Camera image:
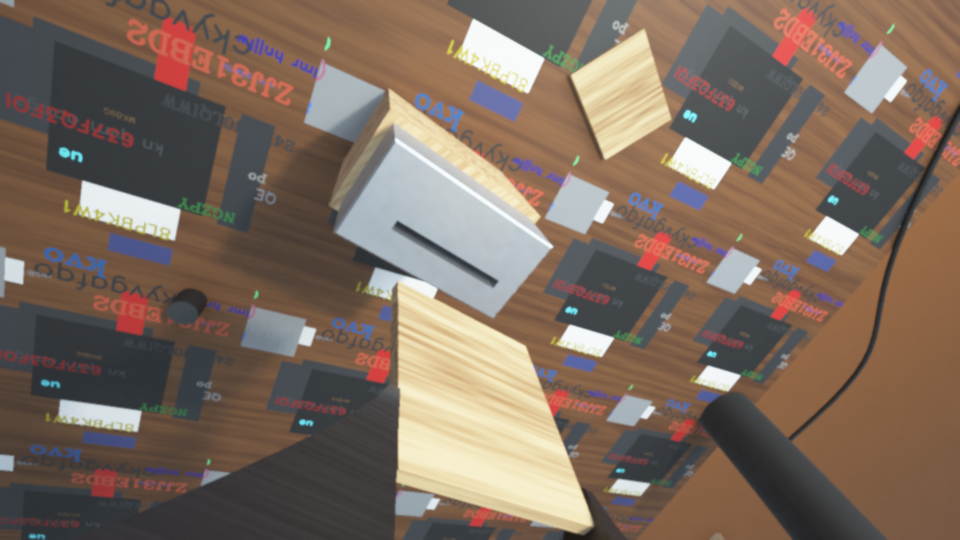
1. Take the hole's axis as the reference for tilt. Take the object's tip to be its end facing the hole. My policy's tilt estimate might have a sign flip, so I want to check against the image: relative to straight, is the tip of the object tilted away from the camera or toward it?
The tip is tilted toward the camera.

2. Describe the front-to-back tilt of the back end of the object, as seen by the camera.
Leaning away from the camera

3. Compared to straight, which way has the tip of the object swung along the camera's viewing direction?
Toward the camera

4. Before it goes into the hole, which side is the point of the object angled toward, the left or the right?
It's angled toward the right.

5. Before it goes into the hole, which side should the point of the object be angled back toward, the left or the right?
It should be angled back toward the left.

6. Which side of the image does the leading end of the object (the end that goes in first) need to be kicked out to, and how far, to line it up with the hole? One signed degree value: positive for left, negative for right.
2°

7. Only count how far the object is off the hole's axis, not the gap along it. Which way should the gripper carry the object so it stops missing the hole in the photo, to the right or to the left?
It should carry it to the right.

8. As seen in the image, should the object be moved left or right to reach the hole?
Right

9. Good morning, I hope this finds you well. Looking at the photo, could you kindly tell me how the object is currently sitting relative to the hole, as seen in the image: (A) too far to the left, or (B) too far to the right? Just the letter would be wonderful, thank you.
A
